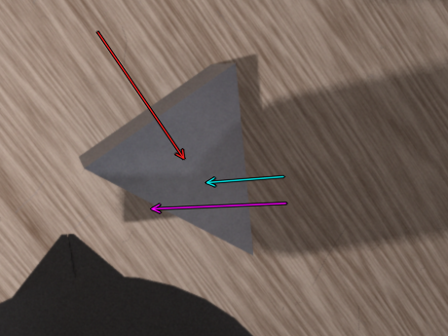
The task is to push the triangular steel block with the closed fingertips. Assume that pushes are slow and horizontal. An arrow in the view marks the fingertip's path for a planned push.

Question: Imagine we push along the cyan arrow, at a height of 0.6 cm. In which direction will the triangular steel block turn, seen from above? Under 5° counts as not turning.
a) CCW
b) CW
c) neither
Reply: b
